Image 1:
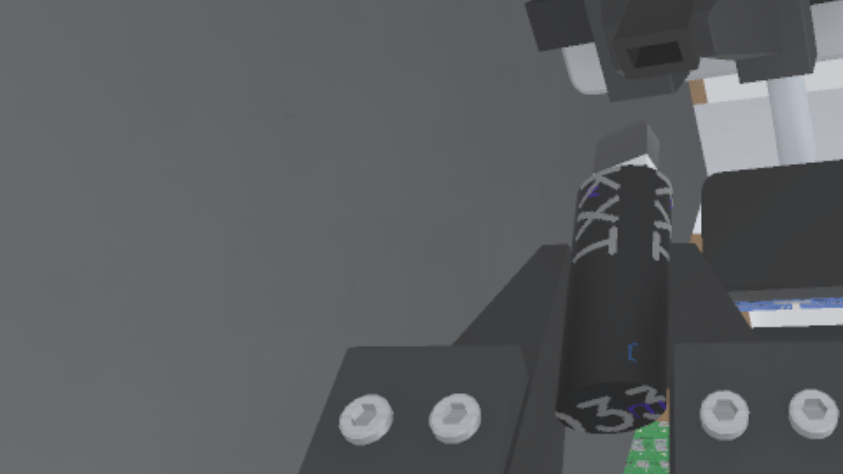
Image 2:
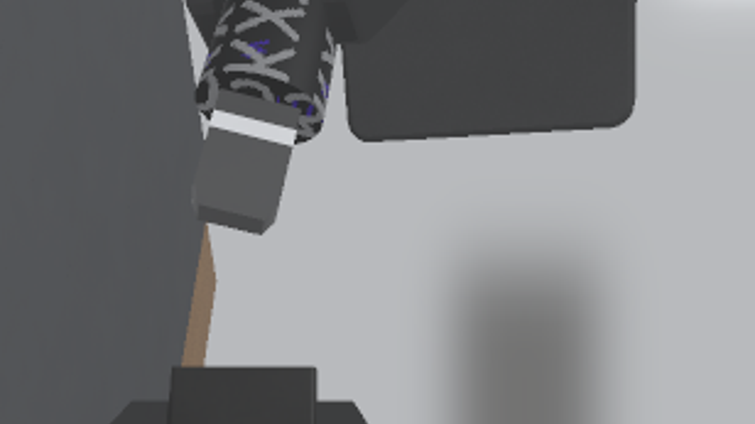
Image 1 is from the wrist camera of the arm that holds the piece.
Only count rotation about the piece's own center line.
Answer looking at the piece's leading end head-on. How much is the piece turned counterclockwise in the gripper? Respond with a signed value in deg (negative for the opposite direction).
-26
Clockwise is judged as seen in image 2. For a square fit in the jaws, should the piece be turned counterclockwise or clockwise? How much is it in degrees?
counterclockwise, 26°
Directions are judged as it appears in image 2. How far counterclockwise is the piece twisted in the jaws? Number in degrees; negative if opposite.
-26
